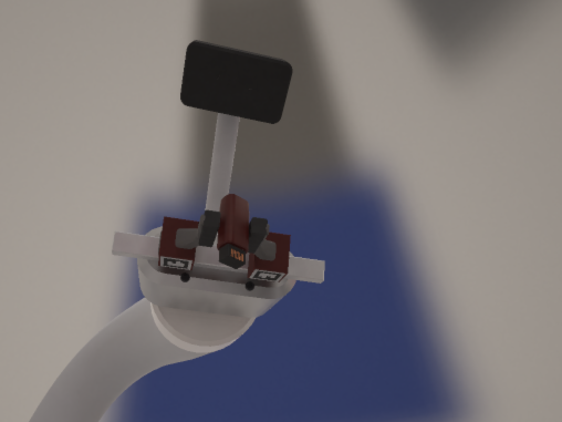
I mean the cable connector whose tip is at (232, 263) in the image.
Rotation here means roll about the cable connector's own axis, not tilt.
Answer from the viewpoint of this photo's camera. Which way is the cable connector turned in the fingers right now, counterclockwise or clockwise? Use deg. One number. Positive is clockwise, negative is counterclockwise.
28
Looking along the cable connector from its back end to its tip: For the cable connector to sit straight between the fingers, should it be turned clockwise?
yes
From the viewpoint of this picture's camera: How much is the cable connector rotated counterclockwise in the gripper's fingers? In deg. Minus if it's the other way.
-28
